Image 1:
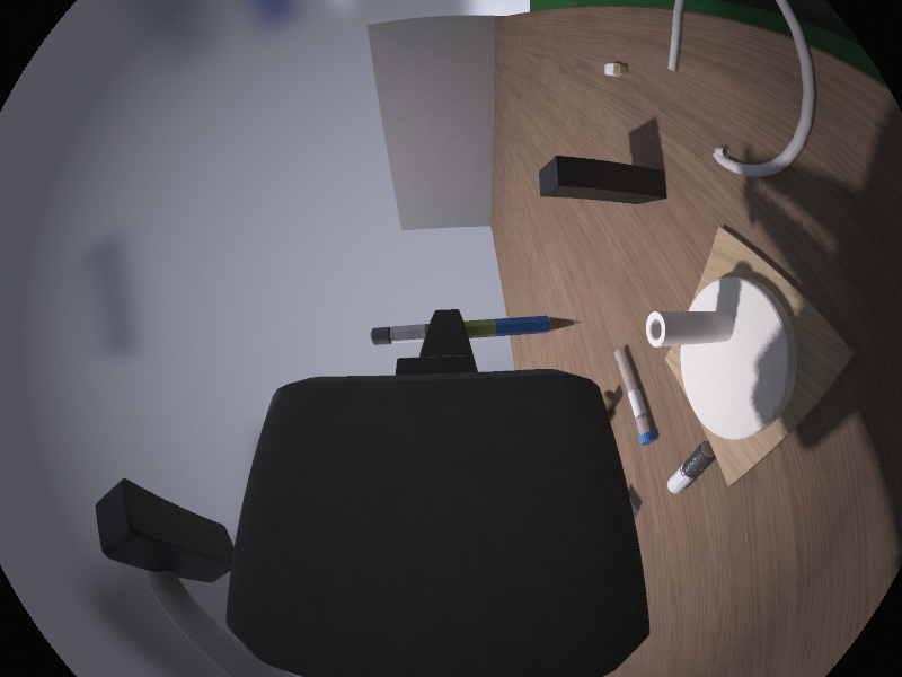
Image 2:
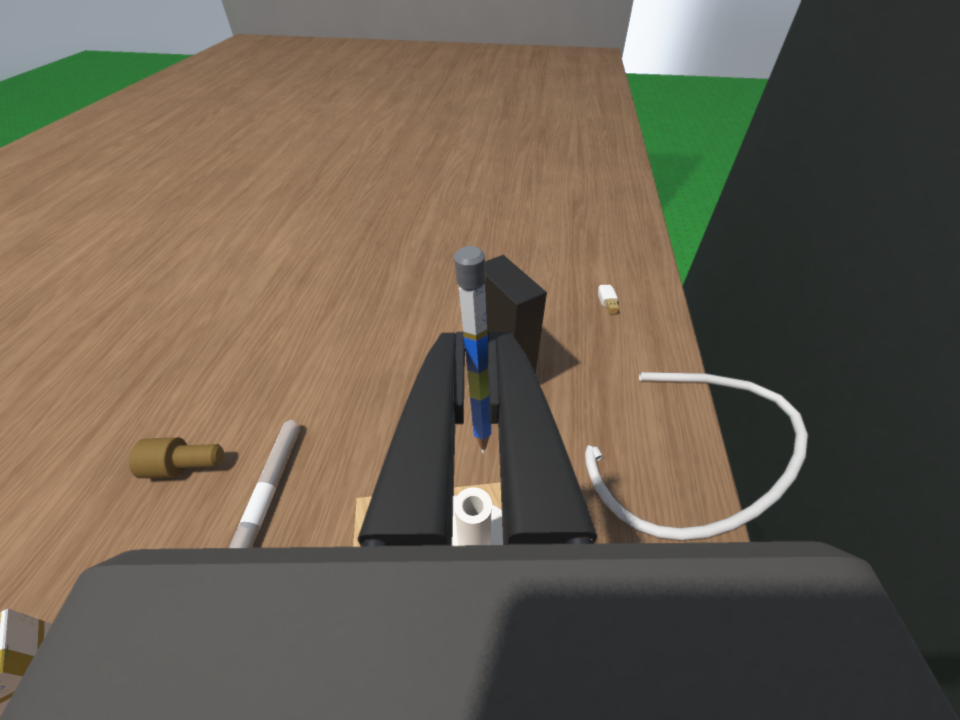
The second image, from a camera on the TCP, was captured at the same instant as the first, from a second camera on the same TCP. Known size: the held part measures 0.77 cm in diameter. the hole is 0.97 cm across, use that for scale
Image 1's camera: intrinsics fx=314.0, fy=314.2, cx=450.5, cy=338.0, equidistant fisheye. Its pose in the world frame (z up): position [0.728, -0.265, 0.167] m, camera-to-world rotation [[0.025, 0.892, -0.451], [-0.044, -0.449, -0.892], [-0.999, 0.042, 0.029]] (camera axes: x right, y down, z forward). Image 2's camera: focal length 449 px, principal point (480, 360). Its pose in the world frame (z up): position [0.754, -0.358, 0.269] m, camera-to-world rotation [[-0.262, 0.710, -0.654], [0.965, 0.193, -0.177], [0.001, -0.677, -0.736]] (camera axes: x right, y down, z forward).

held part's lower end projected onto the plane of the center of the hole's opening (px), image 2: (483, 501)
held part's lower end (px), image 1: (580, 322)
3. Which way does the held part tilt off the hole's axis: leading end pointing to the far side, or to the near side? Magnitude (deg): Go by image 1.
near side, 2°
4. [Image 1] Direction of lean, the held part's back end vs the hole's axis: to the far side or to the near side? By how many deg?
far side, 2°
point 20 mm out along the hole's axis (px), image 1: (622, 330)
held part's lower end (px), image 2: (483, 452)
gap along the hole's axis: 43 mm
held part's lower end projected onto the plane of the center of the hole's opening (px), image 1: (657, 319)
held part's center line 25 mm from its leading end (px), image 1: (525, 325)
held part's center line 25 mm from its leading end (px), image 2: (481, 415)
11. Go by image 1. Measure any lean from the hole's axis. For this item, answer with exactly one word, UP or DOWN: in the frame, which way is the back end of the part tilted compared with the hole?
DOWN
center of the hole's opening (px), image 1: (655, 329)
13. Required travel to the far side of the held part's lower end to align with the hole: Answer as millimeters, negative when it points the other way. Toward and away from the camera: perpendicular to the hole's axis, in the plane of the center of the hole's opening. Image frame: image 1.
2
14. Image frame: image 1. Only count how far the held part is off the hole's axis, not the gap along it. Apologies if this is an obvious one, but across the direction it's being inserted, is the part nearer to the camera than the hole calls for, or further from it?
nearer
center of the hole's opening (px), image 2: (473, 505)
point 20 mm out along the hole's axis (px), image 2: (472, 484)
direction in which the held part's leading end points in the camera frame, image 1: [1.00, -0.07, -0.06]
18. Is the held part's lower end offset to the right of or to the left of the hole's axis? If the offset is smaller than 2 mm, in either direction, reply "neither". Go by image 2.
right
